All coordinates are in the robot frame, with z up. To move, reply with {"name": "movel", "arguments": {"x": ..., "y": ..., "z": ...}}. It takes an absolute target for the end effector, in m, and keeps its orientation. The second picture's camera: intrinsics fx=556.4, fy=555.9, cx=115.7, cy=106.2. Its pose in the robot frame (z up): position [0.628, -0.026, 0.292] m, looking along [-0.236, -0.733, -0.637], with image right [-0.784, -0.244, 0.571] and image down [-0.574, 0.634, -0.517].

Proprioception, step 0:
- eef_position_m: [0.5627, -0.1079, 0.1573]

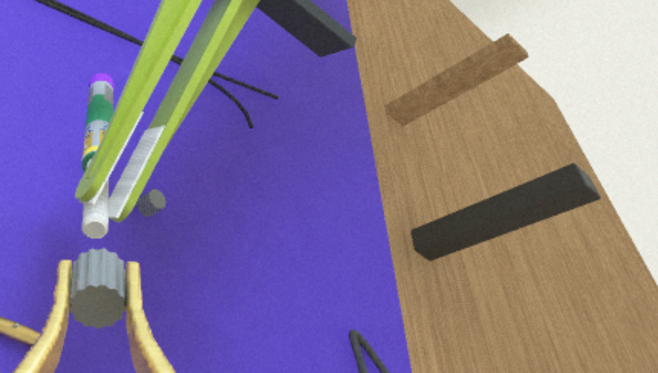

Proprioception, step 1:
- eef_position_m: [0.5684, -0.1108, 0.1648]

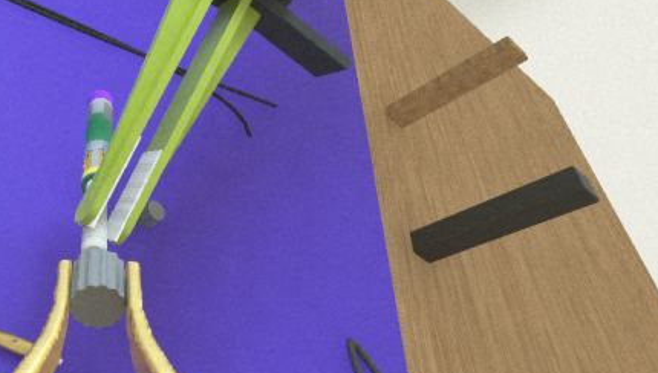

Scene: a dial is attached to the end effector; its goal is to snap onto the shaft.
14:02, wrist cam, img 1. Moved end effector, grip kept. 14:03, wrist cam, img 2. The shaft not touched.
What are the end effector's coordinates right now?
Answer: [0.5684, -0.1108, 0.1648]
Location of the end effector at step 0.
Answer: [0.5627, -0.1079, 0.1573]
